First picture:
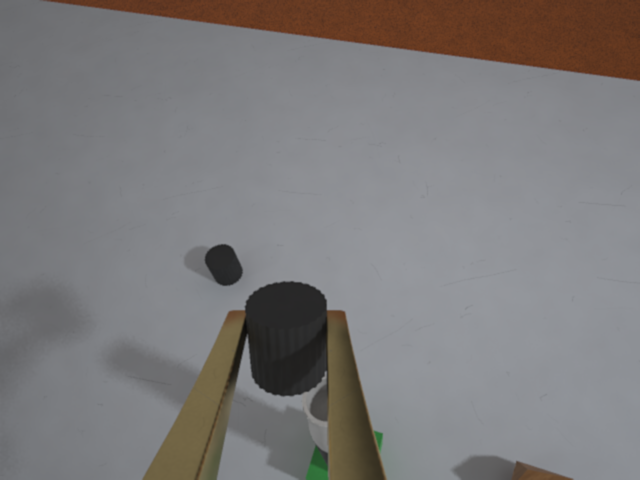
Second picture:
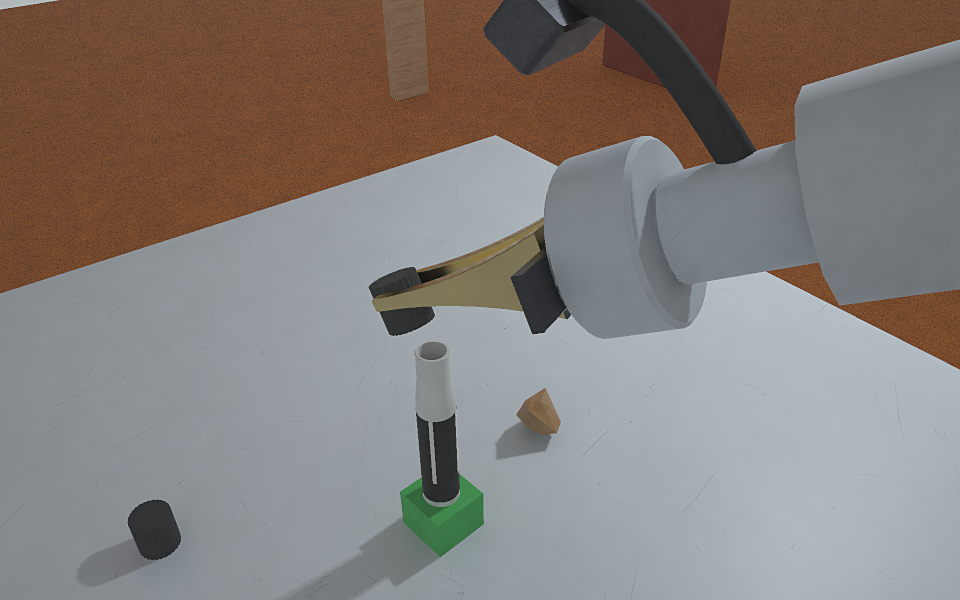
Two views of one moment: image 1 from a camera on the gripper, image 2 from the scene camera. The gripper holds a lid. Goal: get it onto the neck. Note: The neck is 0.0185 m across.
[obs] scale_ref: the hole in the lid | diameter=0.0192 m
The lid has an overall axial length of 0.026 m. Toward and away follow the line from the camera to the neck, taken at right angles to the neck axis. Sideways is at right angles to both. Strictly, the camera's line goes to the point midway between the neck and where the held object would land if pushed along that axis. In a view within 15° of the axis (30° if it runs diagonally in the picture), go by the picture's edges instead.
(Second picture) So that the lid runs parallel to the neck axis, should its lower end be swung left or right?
left

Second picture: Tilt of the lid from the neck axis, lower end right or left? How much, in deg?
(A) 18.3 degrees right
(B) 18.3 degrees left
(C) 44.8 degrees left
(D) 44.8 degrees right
A

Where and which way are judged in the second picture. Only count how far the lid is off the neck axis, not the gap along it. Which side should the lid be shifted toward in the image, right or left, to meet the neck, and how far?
Right, 9 mm

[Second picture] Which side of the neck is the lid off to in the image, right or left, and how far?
Left, 9 mm

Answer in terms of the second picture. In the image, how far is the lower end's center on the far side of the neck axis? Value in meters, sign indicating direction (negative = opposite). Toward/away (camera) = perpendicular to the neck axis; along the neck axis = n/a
-0.006

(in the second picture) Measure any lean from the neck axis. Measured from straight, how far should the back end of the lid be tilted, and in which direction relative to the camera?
20.5°, toward the camera
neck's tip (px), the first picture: (326, 399)
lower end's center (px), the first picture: (288, 367)
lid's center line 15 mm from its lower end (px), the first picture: (287, 331)
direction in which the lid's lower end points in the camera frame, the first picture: [0.00, 0.89, 0.45]
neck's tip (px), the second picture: (432, 350)
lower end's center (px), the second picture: (412, 324)
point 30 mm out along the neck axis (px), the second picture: (429, 303)
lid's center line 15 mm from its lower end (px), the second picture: (400, 297)
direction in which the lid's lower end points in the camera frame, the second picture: [0.36, 0.89, 0.26]
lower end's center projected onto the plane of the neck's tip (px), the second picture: (415, 359)
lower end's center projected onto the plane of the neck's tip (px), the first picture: (299, 388)

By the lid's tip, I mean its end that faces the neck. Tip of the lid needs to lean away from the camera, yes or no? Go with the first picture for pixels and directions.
Yes

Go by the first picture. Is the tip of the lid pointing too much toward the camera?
Yes
